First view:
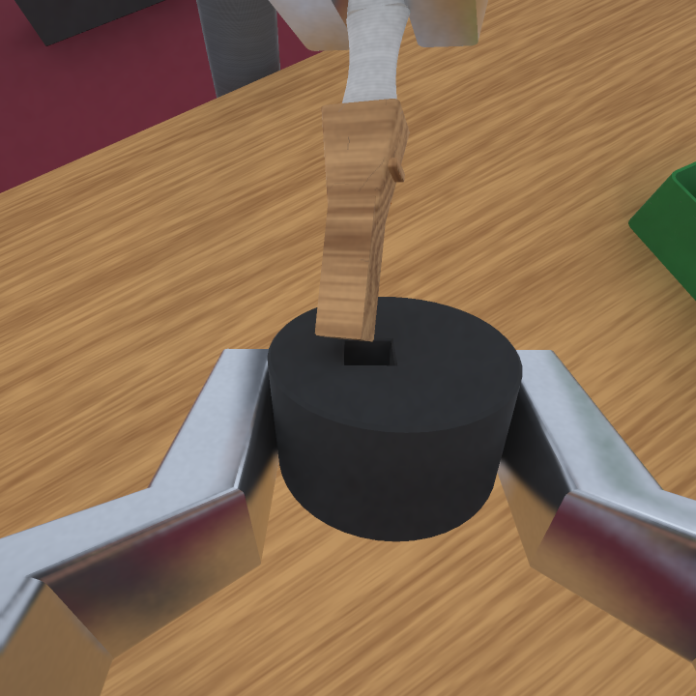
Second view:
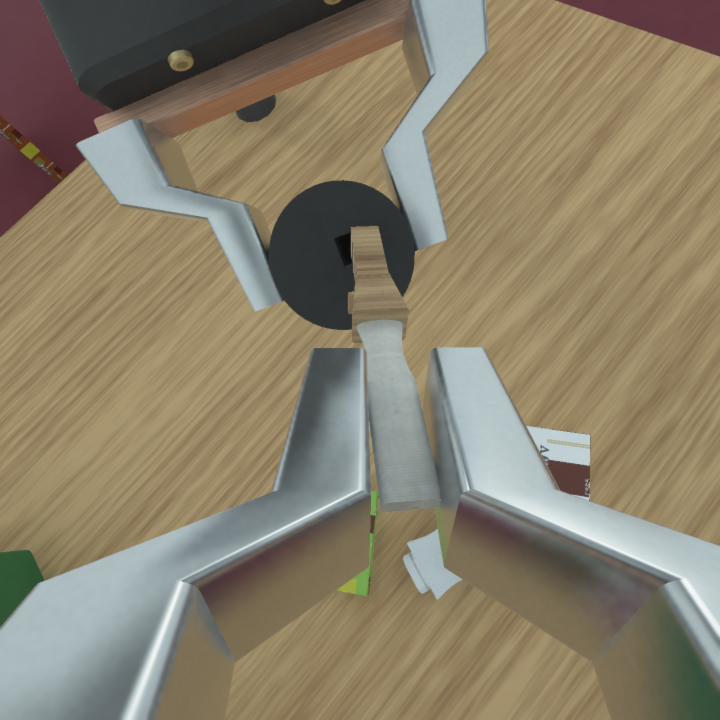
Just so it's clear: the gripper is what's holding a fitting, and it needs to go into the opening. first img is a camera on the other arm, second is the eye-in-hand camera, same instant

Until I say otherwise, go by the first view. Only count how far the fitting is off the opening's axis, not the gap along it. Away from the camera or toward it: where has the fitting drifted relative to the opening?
Toward it
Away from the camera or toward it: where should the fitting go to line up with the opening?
Away from it
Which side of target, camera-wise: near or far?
Near.
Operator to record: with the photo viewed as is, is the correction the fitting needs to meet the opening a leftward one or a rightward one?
Rightward
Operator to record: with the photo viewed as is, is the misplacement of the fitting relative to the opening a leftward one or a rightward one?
Leftward
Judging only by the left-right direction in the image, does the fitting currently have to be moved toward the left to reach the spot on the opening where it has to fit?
No
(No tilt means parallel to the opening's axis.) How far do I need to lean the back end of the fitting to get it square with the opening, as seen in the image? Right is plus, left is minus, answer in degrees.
-5°
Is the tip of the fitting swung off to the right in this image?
No.
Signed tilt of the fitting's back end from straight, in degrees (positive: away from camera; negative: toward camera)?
+31°
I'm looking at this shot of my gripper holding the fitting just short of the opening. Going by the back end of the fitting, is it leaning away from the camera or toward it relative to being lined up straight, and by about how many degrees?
Away from the camera, 31°
